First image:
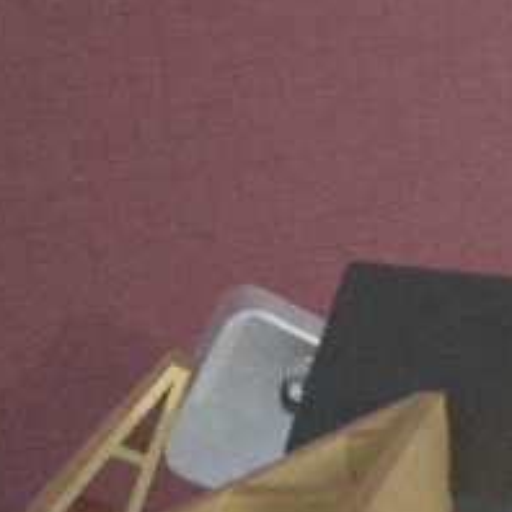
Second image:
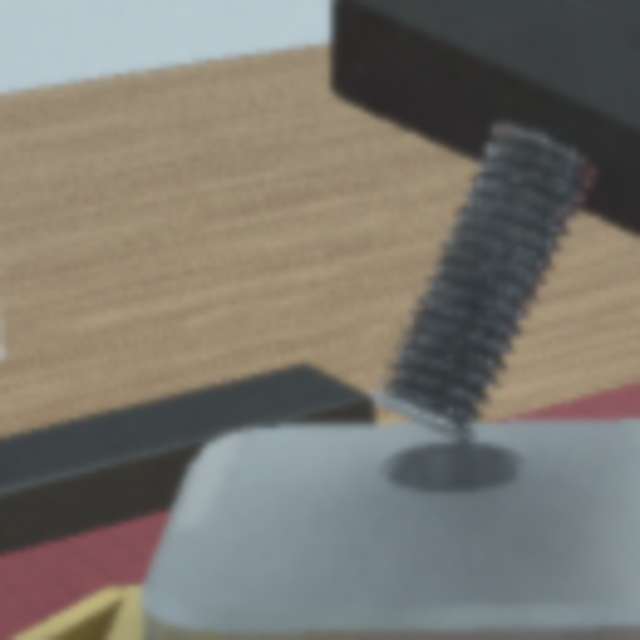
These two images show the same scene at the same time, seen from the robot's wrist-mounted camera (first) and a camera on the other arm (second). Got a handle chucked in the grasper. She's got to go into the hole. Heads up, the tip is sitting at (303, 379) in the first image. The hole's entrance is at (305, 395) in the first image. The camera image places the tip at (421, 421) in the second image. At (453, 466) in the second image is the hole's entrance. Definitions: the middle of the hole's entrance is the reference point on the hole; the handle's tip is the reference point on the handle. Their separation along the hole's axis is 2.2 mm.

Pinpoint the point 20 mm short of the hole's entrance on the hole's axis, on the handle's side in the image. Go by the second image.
(444, 172)

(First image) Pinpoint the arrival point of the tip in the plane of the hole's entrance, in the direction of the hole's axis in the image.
(301, 375)

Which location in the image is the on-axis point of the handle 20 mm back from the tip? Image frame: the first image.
(382, 392)

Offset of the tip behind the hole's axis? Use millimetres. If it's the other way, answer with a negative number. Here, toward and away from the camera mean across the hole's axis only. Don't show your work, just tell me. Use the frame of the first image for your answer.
-3.5

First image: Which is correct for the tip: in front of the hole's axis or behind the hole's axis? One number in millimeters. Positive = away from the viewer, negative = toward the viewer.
-3.5

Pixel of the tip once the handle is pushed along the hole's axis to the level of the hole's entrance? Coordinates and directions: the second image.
(422, 452)

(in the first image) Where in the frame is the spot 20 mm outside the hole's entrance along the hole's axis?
(318, 432)

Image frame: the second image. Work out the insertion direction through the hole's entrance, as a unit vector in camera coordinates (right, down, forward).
[0.04, 0.95, 0.30]

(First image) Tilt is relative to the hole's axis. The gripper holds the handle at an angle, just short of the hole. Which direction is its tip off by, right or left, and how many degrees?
Left, 34 degrees

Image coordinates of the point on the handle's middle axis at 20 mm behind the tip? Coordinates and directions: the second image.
(541, 158)
